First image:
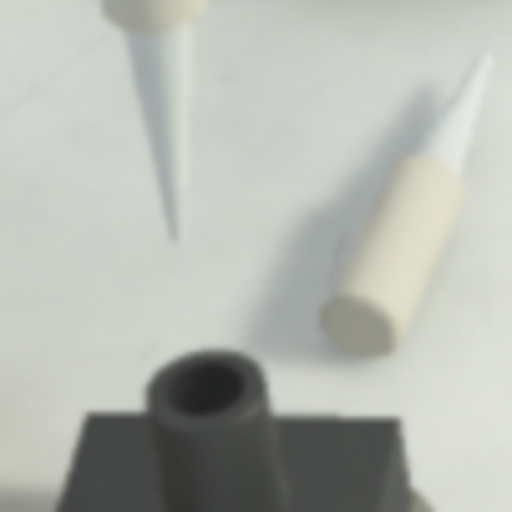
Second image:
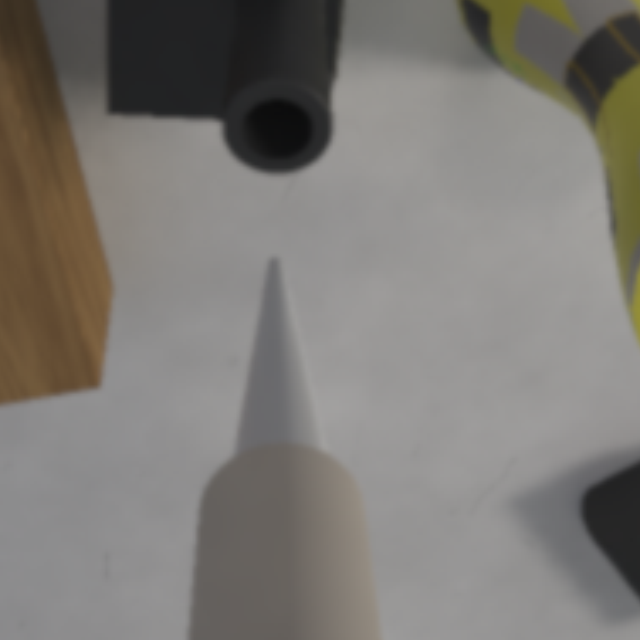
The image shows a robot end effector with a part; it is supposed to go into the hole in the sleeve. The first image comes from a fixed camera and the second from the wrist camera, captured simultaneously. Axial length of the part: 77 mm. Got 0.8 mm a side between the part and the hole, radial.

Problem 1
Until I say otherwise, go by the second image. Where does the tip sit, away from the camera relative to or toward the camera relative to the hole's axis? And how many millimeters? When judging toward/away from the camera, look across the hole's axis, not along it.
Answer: 0.0 mm
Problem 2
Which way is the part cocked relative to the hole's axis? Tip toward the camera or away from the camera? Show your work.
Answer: If it were straight, the part would be seen about 43° from end-on
It's seen about 33° from end-on
Its rear end leans 43 - 33 = 10° toward the camera, so its tip points away from the camera
So: Away
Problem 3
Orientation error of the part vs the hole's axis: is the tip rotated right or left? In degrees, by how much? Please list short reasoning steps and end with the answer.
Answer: Tip at (275,263)
30 mm back along its center line: (279,445)
If it were straight, that would be at (272,490)
The difference has a component of 6.9 px right
At about 10.27 px/mm, that's 6.9 / 10.27 = 0.7 mm
Its rear end leans asin(0.7 / 30) = 1° that way, so its tip points left
So: 1 degree left
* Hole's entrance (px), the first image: (205,388)
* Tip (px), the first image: (177,238)
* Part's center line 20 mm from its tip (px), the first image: (165,116)
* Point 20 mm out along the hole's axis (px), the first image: (186,286)
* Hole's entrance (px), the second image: (277,129)
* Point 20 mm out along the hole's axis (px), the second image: (276,215)
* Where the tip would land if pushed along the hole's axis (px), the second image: (277,129)
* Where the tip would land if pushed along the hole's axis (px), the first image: (205,388)
